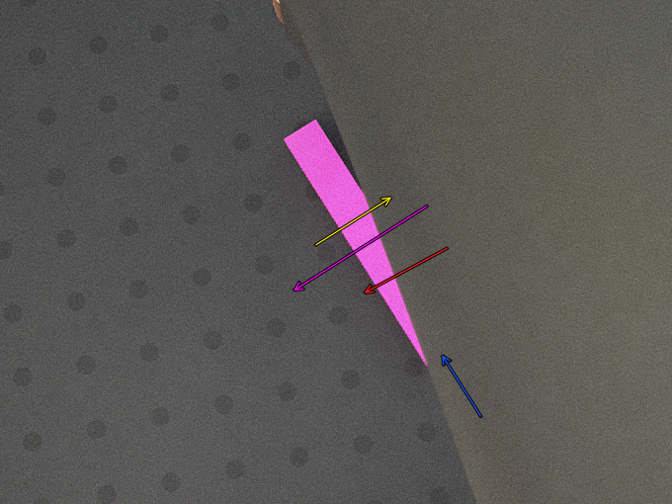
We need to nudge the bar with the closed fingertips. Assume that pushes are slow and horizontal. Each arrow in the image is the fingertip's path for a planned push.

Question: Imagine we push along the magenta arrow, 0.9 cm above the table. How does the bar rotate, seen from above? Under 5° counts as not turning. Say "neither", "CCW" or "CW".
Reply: CCW
